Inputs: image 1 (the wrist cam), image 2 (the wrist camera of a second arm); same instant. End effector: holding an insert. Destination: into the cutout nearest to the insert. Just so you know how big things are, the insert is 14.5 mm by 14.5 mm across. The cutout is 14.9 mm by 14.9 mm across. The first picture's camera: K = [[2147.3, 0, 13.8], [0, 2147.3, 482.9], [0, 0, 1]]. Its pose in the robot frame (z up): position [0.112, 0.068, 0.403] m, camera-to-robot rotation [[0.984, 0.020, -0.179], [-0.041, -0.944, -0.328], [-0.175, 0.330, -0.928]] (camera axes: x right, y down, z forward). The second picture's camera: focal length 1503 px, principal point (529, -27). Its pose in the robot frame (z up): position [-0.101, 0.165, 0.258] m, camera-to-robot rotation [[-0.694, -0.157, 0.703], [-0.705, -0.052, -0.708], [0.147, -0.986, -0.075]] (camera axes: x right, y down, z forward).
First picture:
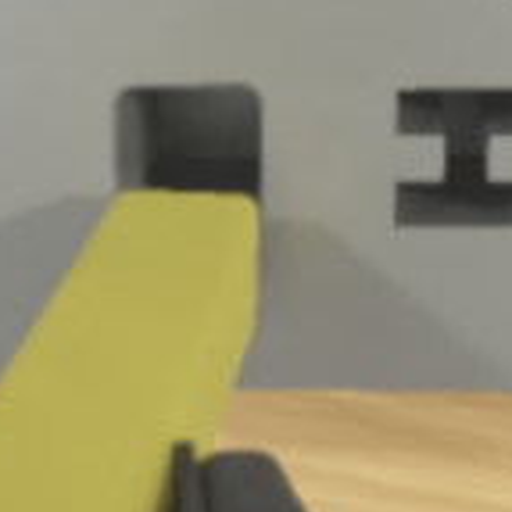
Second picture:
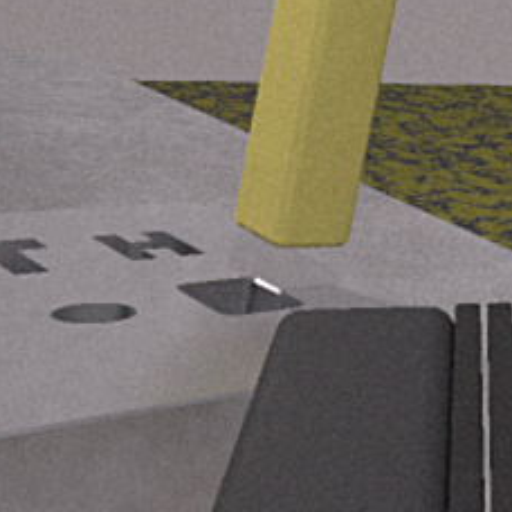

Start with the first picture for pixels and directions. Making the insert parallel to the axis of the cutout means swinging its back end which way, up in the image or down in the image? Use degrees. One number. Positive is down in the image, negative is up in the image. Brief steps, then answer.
Tip at (185, 260)
50 mm back along its center line: (103, 435)
If it were straight, that would be at (121, 408)
The difference has a component of 28.3 px down in the image
At about 11.99 px/mm, that's 28.3 / 11.99 = 2.4 mm
Its back end leans asin(2.4 / 50) = 3° that way, so its tip points up in the image
Final answer: -3

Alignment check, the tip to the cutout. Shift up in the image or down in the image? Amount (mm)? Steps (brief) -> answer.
Tip at (185, 260), cutout at (187, 160)
Gap along the axis ≈ 9.0 mm
Pushed straight in, it lands at (193, 240)
Its miss has a component of 79.9 px down in the image
Scale that way ≈ 9.49 px/mm
Offset = 79.9 / 9.49 = 8.4 mm
Final answer: Up, 8.4 mm

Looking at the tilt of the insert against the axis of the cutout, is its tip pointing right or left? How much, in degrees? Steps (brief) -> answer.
Tip at (185, 260)
50 mm back along its center line: (103, 435)
If it were straight, that would be at (121, 408)
The difference has a component of 17.7 px left
At about 12.51 px/mm, that's 17.7 / 12.51 = 1.4 mm
Its back end leans asin(1.4 / 50) = 2° that way, so its tip points right
Final answer: Right, 2°

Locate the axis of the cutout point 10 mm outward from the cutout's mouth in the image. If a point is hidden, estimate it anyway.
(177, 179)

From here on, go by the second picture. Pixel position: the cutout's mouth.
(240, 295)

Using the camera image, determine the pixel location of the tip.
(289, 235)

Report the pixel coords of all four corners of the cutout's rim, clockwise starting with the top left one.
(174, 285), (252, 277), (306, 305), (226, 315)

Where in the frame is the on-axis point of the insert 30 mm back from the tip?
(325, 55)

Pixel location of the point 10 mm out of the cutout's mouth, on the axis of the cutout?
(248, 234)

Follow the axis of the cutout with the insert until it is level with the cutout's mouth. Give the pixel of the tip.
(282, 289)

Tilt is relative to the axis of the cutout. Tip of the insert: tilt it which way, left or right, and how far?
3° to the right
